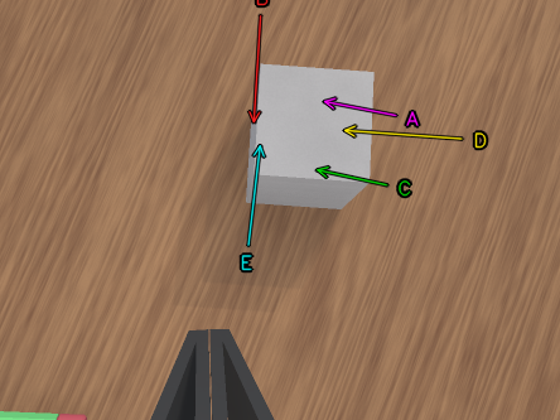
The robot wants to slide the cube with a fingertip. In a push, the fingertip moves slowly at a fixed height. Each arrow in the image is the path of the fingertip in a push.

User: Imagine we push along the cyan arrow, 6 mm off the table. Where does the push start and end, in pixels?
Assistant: From [248, 245] to [260, 145]

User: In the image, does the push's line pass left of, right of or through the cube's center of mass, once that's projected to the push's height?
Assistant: Left of it

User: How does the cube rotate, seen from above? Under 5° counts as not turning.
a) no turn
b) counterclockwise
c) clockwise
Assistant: c
